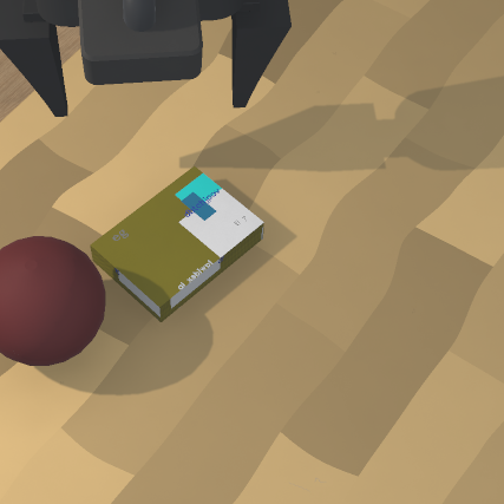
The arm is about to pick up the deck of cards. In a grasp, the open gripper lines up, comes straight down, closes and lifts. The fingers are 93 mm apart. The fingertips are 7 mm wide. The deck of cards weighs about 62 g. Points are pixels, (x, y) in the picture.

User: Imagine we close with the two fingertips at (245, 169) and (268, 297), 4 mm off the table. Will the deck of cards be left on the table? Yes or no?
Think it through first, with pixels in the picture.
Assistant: Way in: clear.
The fingers overlap it by 12 mm from their tips.
They meet a corner or a slope.
That's too steep for friction to hold.
Answer: Yes
